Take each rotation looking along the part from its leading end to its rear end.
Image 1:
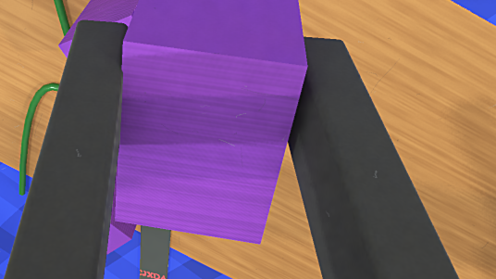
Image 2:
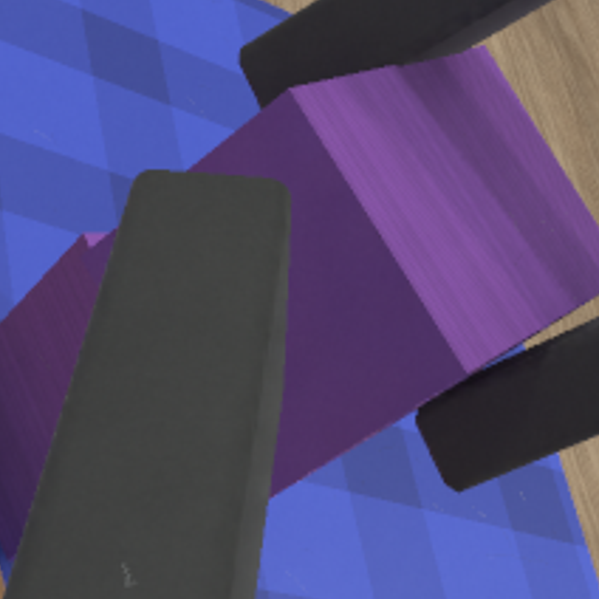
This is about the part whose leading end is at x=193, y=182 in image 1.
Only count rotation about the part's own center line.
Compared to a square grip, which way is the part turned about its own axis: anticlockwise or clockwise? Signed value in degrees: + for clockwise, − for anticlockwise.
-7
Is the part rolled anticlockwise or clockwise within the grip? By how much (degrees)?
7° anticlockwise
